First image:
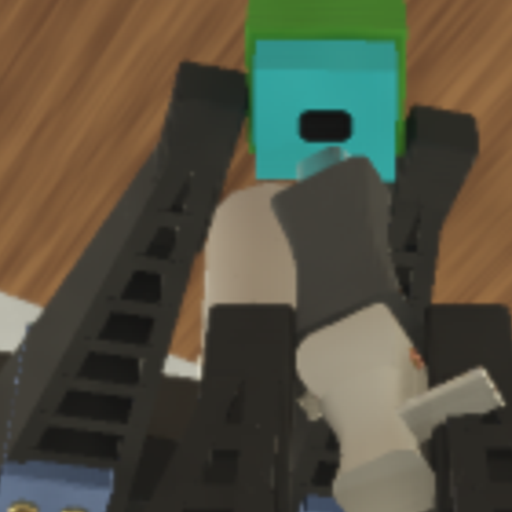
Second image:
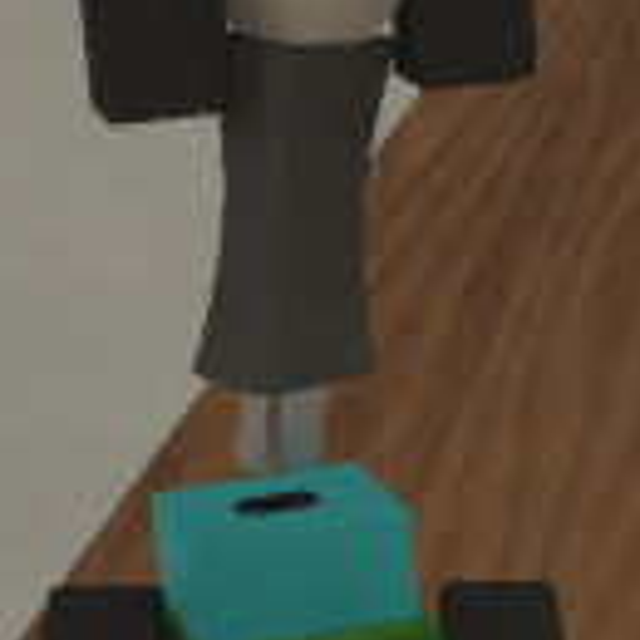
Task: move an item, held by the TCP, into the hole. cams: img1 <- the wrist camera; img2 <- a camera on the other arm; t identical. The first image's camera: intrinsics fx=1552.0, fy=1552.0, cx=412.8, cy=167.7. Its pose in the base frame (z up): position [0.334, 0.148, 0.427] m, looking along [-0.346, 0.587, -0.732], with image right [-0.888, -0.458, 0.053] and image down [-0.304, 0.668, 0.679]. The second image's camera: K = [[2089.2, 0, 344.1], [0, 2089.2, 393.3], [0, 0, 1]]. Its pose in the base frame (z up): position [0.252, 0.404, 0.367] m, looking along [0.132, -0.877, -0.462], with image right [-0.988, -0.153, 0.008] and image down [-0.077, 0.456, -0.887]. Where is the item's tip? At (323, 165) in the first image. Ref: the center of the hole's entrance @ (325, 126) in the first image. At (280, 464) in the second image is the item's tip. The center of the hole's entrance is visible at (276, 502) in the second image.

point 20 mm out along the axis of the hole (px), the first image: (323, 209)
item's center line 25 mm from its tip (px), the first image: (348, 291)
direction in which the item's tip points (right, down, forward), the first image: [-0.16, -0.55, 0.82]
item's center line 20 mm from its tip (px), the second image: (293, 212)
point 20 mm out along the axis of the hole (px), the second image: (254, 256)
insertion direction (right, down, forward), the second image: [0.08, 0.96, 0.26]
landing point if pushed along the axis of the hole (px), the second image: (285, 514)
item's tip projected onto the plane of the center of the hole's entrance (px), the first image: (324, 148)
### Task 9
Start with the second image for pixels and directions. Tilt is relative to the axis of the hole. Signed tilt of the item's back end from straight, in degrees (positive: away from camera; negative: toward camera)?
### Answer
-3°
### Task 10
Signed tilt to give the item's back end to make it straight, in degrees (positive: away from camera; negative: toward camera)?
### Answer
+3°
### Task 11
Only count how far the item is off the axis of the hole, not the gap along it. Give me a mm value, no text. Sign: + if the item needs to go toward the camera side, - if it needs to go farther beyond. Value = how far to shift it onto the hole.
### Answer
-3.2
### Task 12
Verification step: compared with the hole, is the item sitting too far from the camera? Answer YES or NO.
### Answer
NO
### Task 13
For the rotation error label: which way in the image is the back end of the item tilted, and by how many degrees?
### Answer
Right, 8°
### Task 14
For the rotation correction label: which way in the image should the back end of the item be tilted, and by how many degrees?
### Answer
Left, 8°
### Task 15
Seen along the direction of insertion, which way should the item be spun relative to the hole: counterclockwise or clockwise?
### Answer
It should be spun clockwise.
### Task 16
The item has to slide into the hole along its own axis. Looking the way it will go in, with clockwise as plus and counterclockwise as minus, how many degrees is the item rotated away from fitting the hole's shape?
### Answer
-27°
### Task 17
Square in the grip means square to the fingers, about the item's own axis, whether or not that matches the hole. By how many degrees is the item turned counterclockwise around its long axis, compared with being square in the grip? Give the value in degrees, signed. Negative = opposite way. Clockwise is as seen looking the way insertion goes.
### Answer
27
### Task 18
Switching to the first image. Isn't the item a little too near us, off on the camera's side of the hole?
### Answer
No
